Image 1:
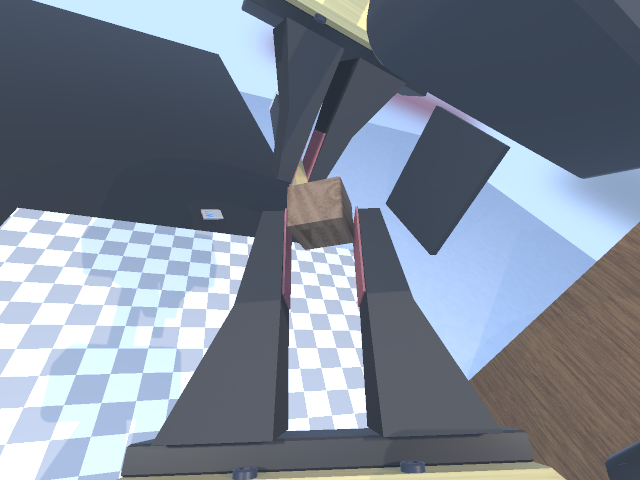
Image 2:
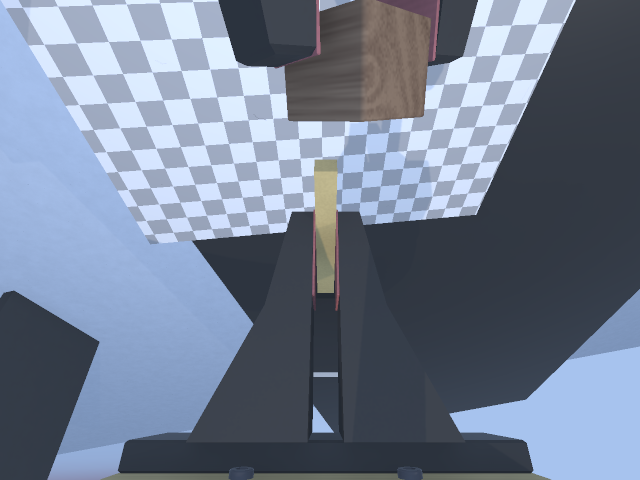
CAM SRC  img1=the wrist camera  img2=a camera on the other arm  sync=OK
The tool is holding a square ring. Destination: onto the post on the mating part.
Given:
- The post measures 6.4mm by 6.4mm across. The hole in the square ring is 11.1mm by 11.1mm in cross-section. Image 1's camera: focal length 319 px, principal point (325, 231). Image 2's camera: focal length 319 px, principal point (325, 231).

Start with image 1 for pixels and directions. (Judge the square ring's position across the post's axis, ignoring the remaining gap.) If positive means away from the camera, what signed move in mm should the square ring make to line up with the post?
+19 mm
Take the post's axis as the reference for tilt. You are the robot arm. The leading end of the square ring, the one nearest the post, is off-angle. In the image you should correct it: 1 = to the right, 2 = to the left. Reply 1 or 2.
2
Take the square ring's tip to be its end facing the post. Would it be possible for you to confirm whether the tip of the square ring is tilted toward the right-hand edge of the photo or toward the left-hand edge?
It is tilted toward the right-hand edge.
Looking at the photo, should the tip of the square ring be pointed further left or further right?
It should be pointed further left.
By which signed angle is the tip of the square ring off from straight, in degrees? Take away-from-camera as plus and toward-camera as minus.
-19°
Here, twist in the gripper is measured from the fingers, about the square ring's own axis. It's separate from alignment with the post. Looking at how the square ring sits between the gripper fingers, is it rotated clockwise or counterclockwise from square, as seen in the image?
Counterclockwise
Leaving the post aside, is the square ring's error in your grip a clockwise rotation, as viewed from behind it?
No
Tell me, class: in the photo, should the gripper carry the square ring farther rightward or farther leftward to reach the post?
It should carry it farther leftward.
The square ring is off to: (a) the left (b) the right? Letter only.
b
